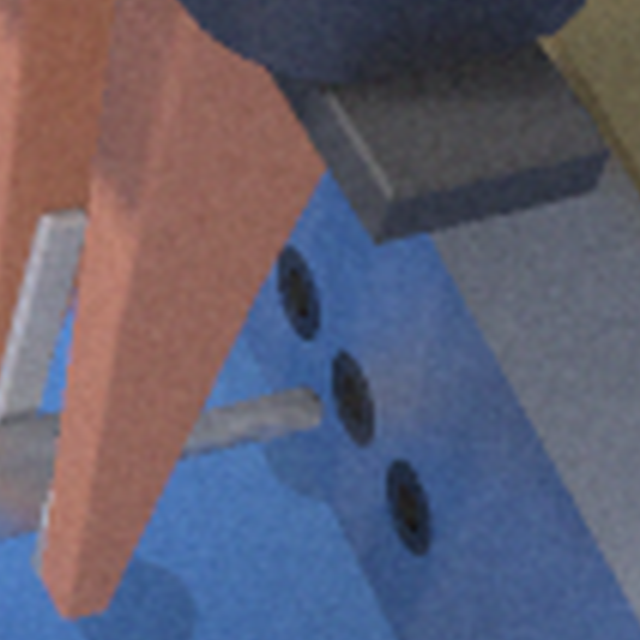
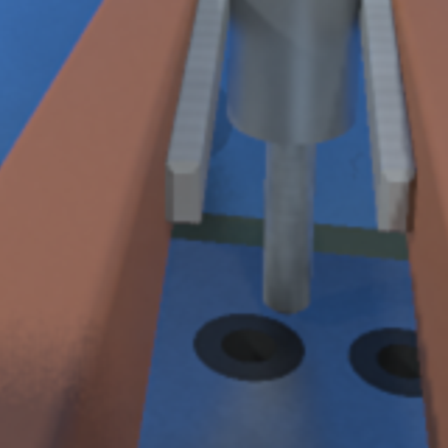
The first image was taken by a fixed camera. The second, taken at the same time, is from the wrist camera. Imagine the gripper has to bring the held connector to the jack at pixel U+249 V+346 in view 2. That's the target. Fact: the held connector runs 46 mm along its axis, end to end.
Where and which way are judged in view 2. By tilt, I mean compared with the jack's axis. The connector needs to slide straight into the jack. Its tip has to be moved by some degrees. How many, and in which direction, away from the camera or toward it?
2 degrees, toward the camera.
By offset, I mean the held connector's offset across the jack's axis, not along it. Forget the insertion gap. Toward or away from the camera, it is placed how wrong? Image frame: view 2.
Too far away from the camera
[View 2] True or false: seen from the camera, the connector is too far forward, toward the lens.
False
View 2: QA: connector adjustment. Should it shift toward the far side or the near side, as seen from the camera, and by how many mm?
Near side, 4.1 mm
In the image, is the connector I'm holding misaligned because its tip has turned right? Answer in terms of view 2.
Yes
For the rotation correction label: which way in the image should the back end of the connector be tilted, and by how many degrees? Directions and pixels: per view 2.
Right, 3°
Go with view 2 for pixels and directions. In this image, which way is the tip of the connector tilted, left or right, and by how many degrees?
Right, 3 degrees
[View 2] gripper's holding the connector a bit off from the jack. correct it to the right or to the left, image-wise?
to the left
